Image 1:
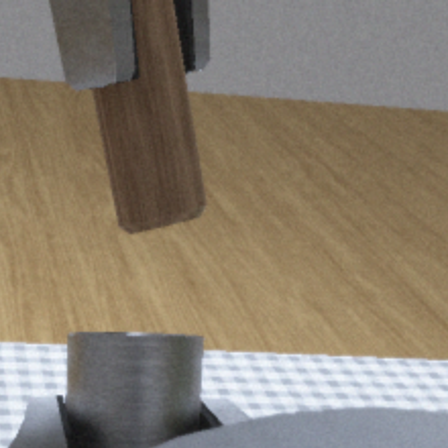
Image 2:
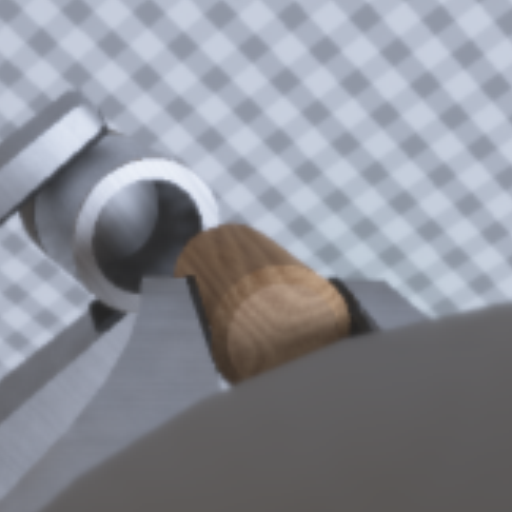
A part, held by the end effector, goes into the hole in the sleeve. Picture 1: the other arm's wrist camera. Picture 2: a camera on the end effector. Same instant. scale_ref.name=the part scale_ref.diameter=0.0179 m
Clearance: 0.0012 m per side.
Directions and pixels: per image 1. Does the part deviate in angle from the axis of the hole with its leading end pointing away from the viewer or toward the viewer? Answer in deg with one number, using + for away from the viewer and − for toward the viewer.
+9
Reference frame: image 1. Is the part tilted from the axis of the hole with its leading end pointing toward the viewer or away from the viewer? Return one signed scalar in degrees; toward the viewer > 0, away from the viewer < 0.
-9
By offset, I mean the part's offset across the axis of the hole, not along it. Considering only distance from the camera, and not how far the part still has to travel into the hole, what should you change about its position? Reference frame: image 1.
Move it closer to the camera
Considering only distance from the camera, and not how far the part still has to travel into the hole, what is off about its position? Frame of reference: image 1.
It is too far from the camera
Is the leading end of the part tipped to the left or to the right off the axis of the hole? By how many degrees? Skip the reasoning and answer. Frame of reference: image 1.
Right, 13°
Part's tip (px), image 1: (164, 226)
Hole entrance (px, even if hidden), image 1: (135, 334)
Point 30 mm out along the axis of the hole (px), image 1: (142, 180)
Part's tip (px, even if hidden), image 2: (228, 278)
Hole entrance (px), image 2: (148, 237)
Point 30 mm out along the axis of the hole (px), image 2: (216, 281)
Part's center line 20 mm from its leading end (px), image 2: (248, 300)
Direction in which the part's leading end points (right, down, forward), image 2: [-0.03, -0.25, 0.97]
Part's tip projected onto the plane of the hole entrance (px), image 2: (178, 246)
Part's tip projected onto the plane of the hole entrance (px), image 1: (158, 336)
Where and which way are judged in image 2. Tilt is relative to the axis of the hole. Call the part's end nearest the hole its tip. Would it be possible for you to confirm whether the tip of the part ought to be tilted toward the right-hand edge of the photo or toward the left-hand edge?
It ought to be tilted toward the left-hand edge.
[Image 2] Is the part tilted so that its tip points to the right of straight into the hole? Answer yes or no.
yes
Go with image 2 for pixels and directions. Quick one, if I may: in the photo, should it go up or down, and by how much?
Up, 2.1 mm
